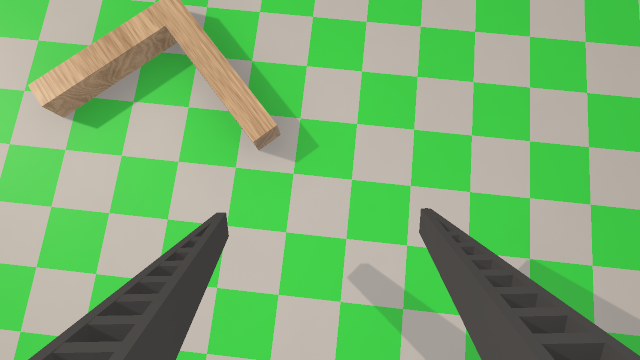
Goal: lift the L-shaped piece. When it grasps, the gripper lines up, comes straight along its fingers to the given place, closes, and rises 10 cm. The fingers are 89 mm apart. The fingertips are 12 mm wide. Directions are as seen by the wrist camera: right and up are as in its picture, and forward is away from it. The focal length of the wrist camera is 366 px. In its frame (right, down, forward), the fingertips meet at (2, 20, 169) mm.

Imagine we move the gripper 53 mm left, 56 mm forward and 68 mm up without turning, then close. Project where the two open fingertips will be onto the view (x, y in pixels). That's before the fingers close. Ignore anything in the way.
(165, 102) and (309, 99)

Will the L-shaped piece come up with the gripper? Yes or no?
Yes

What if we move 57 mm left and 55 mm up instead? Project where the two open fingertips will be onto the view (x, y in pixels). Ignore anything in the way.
(104, 105) and (296, 101)
